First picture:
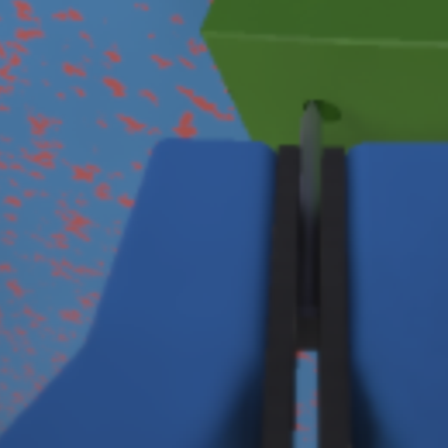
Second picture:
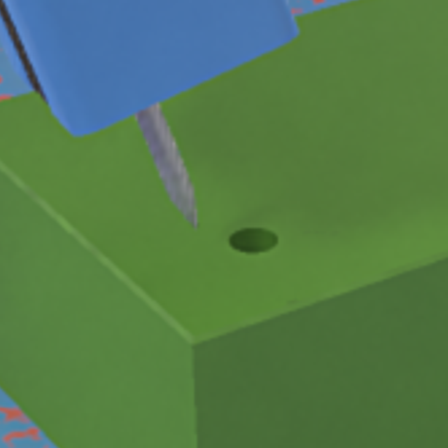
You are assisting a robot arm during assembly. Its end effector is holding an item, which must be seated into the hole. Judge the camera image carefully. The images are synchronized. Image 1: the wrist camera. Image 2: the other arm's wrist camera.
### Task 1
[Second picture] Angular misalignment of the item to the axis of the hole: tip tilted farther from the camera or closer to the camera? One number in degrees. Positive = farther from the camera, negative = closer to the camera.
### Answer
-9

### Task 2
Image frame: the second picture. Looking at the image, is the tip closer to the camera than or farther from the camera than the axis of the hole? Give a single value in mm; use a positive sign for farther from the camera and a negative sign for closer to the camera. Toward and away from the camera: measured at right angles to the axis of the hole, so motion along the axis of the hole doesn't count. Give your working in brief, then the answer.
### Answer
The second picture: tip at [196, 228], hole at [253, 240]
The first picture: tip at [312, 101], hole at [322, 111]
Let g be the gap along the axis, d the offset away from the second picture's camera, and s the offset to the right in the second picture
s ≈ -4.0 mm
In the second picture it looks 0.9 mm out along the axis: 0.86 g + 0.51 d + 0.01 s = 0.9
In the first picture it looks -1.1 mm across the axis (right is positive): 0.99 d - 0.1 s = -1.1
Solving: g = 2.0 mm, d = -1.5 mm
So: -1.5

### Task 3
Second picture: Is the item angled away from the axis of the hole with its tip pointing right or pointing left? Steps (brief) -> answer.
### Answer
Tip at [196, 228]
10 mm back along its center line: [142, 99]
If it were straight, that would be at [190, 99]
The difference has a component of 48.9 px left
At about 14.78 px/mm, that's 48.9 / 14.78 = 3.3 mm
Its back end leans asin(3.3 / 10) = 19° that way, so its tip points right
So: right
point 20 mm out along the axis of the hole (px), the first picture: [258, 302]
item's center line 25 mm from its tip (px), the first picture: [308, 320]
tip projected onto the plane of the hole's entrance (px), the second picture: [197, 253]
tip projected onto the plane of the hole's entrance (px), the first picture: [318, 83]
